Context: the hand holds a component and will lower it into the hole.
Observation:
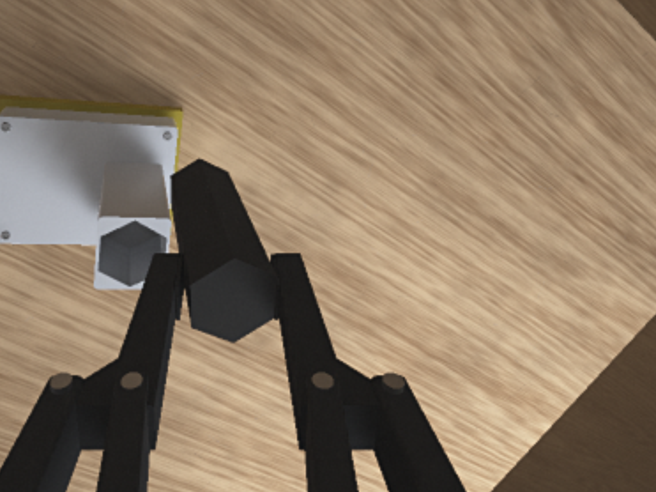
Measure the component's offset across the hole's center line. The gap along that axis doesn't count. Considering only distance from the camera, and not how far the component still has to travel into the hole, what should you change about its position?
Move it farther from the camera

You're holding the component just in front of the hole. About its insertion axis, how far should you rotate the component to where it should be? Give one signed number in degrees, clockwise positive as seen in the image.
+7°

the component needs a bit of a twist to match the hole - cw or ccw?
cw

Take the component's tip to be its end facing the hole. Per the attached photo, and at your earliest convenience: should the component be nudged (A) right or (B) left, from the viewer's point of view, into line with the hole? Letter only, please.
B

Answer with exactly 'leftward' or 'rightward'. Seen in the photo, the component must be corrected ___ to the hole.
leftward
